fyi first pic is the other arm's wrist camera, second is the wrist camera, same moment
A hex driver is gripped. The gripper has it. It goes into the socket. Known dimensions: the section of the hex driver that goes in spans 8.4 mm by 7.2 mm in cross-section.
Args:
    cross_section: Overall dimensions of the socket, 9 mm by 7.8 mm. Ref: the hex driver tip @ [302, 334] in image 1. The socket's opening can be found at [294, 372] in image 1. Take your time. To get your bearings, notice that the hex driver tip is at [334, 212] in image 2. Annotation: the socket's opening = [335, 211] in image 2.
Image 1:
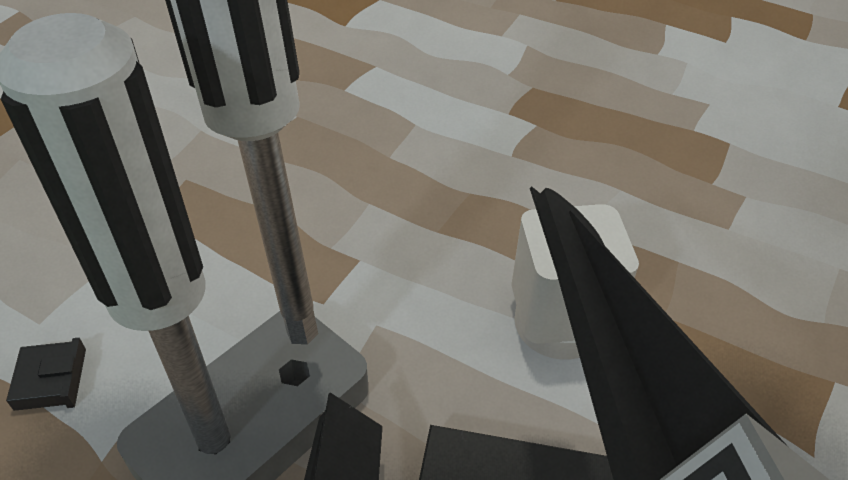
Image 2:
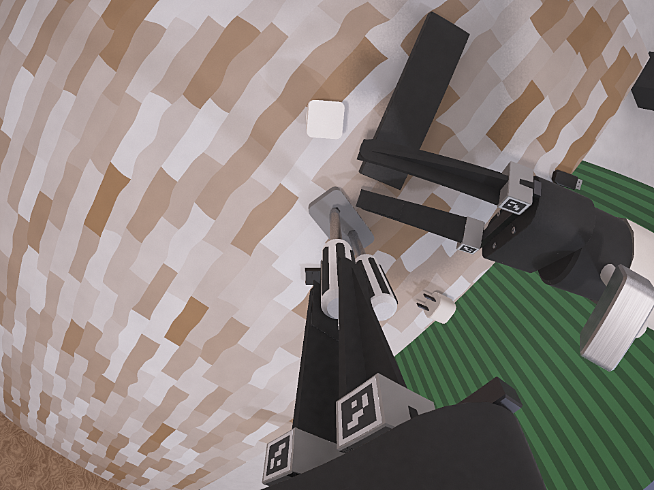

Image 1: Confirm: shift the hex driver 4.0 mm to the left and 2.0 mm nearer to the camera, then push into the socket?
Not yet. Tilt the hex driver's rear end 5 deg nearer to the camera, pivoting on its tip. Turn it 7 deg clockwise, as seen from its rear end. Then make that move, and push it straight in.
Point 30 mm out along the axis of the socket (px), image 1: [280, 303]
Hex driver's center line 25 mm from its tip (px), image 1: [287, 265]
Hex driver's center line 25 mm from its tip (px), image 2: [335, 224]
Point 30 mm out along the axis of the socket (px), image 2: [339, 224]
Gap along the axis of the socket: 13.3 mm
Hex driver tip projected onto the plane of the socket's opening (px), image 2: [332, 207]
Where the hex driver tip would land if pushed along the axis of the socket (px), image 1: [308, 363]
